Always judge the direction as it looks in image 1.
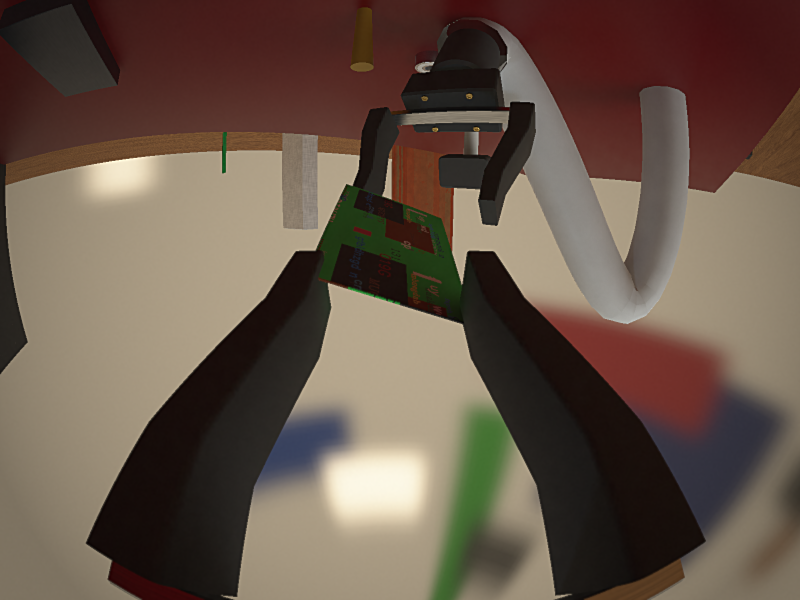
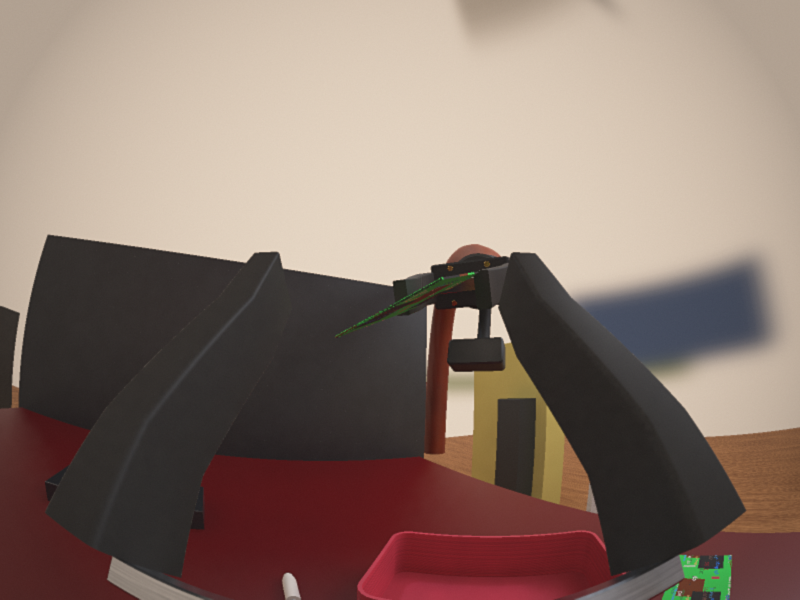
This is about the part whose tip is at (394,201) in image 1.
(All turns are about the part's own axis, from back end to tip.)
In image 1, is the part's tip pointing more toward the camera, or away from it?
away

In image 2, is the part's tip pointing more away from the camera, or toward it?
toward

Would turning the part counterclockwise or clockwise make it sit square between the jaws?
counterclockwise
